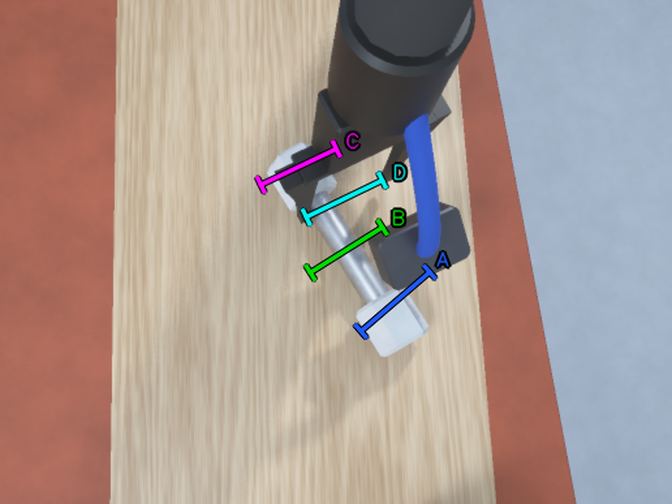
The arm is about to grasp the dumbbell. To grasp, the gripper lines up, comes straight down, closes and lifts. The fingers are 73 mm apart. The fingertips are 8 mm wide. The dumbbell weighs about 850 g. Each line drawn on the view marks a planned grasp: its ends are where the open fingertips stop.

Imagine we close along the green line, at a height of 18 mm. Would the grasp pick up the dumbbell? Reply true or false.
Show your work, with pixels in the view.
Open fingertips: [310, 272] and [382, 227]
Way in: clear.
The fingers overlap it by 15 mm from their tips.
Width at the pads: 23 mm
Once gripped, the pads press on it head-on.
Weight: about 850 g
Center of mass: [346, 248], 1 mm horizontally from the middle of where it's gripped
The pads can hold that.
Answer: true
